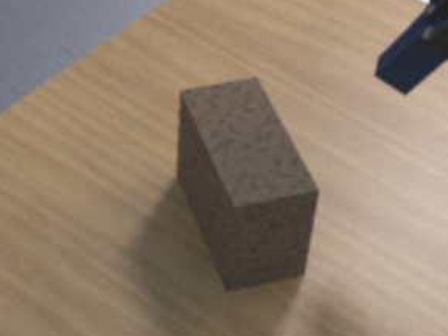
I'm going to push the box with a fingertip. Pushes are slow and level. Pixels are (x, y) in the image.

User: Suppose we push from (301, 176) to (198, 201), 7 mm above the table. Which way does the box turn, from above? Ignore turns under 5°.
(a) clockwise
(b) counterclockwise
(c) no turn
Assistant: b
